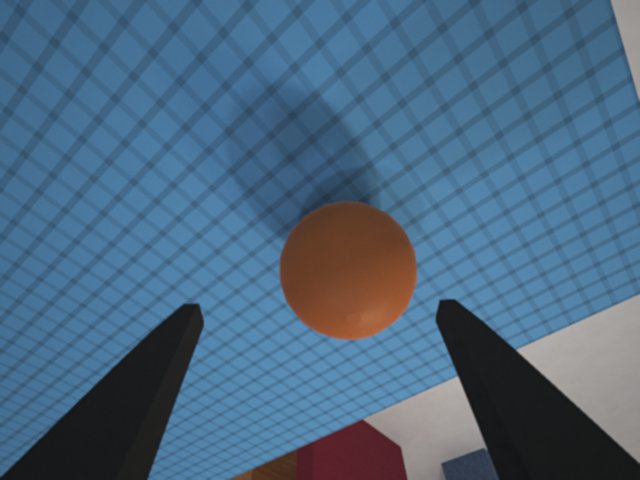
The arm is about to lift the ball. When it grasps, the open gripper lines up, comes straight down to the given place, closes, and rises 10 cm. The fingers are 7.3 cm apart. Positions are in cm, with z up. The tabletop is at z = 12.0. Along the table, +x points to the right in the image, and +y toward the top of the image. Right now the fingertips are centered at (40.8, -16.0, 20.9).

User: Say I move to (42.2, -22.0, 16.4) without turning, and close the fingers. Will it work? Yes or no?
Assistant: No
